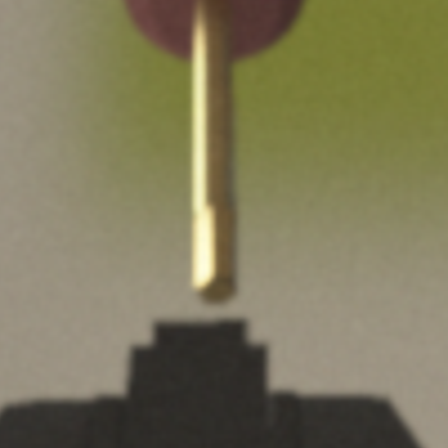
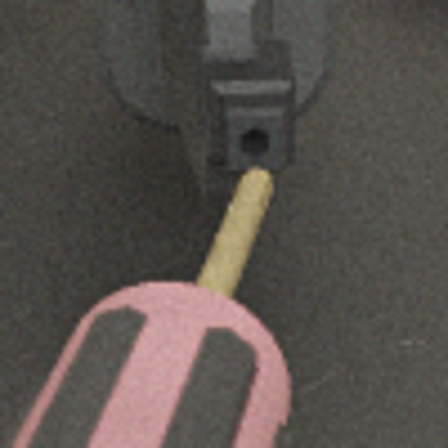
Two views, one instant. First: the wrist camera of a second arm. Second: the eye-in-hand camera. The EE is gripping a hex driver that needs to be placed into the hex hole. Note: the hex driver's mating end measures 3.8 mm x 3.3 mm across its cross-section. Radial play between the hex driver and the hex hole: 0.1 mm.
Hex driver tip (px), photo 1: [217, 292]
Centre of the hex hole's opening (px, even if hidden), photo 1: [202, 355]
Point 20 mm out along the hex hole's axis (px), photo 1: [206, 239]
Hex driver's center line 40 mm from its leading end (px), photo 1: [214, 43]
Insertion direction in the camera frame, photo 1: [0.01, 0.39, -0.92]
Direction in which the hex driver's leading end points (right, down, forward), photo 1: [0.03, 0.55, -0.84]
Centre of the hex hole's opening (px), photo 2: [255, 142]
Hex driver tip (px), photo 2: [257, 182]
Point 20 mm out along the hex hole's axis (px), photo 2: [262, 206]
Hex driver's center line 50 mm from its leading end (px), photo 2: [178, 380]
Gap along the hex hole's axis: 10.1 mm
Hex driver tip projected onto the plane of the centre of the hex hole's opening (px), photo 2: [254, 151]
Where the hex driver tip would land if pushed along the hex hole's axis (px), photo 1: [215, 353]
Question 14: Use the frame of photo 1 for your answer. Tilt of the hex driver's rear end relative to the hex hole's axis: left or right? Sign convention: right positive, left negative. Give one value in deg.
-1
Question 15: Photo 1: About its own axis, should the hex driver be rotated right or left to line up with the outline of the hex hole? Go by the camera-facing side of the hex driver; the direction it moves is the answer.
Left
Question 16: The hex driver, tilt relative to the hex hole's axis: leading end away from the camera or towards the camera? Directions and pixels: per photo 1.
Away
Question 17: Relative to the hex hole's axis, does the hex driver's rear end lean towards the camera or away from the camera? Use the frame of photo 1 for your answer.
Towards
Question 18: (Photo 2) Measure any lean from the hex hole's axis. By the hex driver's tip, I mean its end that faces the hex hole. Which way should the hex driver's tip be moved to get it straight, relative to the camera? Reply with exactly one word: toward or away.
toward
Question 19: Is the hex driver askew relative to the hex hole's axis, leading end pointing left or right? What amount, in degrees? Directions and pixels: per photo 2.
Right, 10 deg
